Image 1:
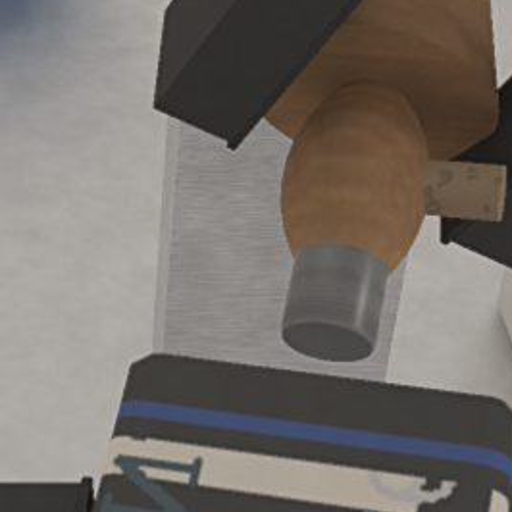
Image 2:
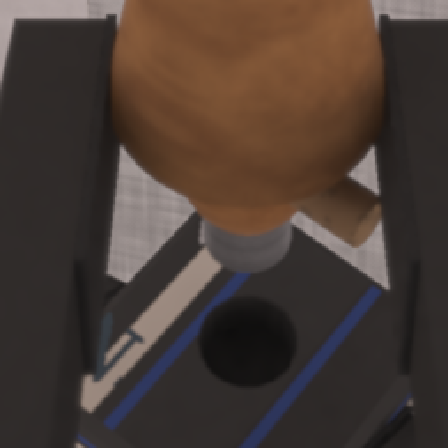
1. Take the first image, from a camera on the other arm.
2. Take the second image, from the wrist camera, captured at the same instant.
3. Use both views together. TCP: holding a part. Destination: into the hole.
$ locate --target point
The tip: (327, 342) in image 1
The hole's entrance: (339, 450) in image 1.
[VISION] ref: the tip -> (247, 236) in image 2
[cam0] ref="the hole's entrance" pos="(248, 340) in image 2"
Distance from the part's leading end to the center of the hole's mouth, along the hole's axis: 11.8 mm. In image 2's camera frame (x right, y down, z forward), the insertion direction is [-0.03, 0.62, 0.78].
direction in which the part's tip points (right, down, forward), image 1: [-0.17, 0.92, -0.35]
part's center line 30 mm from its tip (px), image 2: (247, 60)
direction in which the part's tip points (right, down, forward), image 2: [-0.01, 0.63, 0.77]
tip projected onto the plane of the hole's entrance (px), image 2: (244, 290)
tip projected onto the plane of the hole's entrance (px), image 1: (301, 462)

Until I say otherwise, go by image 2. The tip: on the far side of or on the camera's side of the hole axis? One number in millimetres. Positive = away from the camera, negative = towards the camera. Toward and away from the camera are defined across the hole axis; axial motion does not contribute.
5.9

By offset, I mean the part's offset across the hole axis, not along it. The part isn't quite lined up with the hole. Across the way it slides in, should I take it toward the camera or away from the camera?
toward

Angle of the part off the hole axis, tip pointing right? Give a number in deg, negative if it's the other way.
1.4

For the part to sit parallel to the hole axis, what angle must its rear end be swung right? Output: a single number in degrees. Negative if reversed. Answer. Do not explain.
1.4

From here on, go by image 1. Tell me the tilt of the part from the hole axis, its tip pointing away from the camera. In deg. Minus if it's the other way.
0.1
